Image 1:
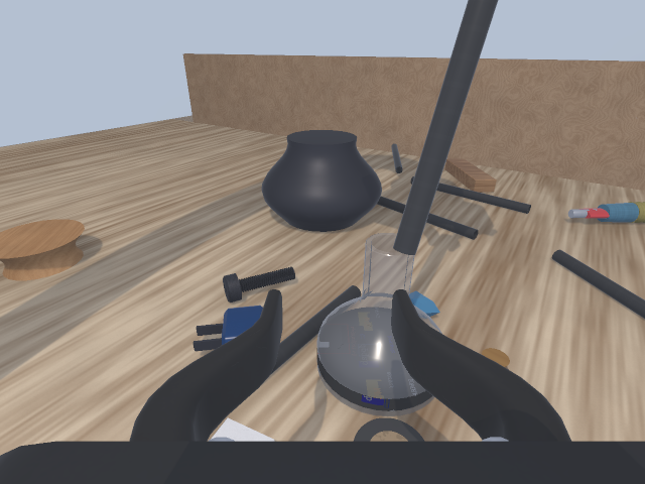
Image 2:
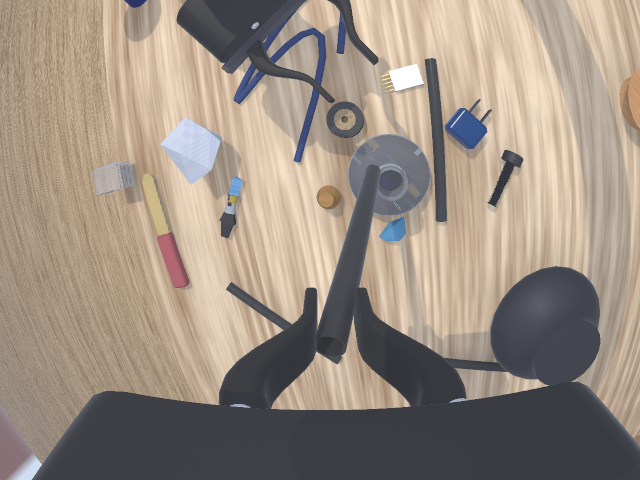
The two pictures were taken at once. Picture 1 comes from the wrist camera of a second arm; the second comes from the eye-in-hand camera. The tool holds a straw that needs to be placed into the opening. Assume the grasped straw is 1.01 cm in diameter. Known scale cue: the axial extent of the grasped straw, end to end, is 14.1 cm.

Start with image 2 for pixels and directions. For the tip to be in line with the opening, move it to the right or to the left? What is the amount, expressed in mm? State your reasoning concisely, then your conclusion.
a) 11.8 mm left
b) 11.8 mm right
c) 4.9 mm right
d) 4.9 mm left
Tip at (372, 171), opening at (390, 183)
Gap along the axis ≈ 3.6 mm
Pushed straight in, it lands at (373, 171)
Its miss has a component of 18.1 px to the left
Scale that way ≈ 1.53 px/mm
Offset = 18.1 / 1.53 = 11.8 mm
=> b

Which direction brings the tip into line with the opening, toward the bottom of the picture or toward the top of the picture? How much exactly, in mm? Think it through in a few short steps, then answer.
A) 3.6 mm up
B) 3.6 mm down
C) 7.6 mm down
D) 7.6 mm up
Tip at (372, 171), opening at (390, 183)
Gap along the axis ≈ 3.6 mm
Pushed straight in, it lands at (373, 171)
Its miss has a component of 11.6 px toward the top of the picture
Scale that way ≈ 1.52 px/mm
Offset = 11.6 / 1.52 = 7.6 mm
=> C

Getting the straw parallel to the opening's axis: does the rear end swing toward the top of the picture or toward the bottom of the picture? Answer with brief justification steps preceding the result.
Tip at (372, 171)
50 mm back along its center line: (364, 206)
If it were straight, that would be at (369, 179)
The difference has a component of 27.6 px toward the bottom of the picture
At about 1.96 px/mm, that's 27.6 / 1.96 = 14.1 mm
Its rear end leans asin(14.1 / 50) = 16° that way, so its tip points toward the top of the picture
=> up
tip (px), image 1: (404, 250)
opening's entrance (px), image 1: (390, 243)
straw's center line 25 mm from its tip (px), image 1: (421, 194)
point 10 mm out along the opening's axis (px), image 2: (391, 185)
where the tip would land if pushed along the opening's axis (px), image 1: (403, 257)

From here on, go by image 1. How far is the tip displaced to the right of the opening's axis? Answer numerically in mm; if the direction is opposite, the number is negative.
+6.3

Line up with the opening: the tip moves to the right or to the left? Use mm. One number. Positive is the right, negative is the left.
-6.3
